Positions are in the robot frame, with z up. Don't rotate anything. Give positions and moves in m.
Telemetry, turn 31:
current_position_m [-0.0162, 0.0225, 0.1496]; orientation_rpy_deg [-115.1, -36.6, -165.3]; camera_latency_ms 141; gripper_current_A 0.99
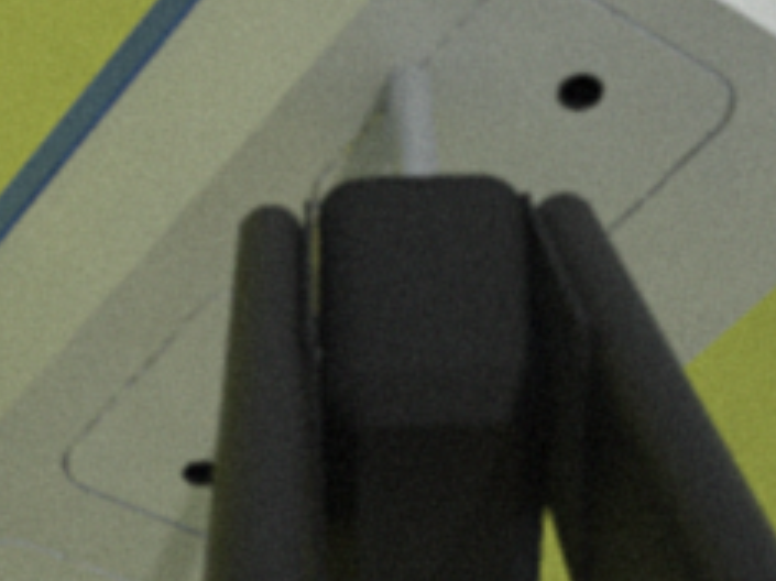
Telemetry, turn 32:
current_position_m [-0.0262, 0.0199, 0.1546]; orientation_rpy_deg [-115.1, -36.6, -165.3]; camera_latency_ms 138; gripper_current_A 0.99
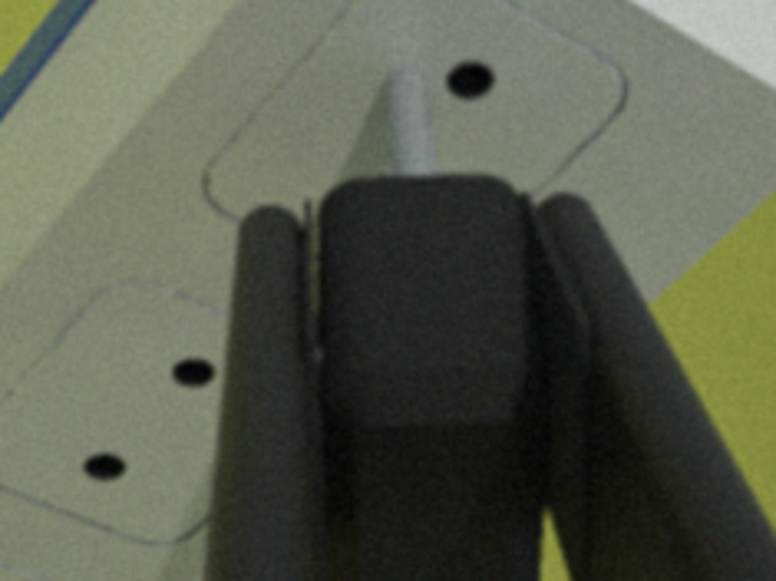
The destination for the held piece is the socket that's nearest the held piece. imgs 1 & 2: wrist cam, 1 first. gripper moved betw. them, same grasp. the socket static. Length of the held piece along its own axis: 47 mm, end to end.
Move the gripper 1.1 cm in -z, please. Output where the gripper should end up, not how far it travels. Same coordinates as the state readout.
[-0.0262, 0.0199, 0.1436]
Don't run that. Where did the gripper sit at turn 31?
[-0.0162, 0.0225, 0.1496]
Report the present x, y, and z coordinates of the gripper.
[-0.0262, 0.0199, 0.1546]
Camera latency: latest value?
138 ms
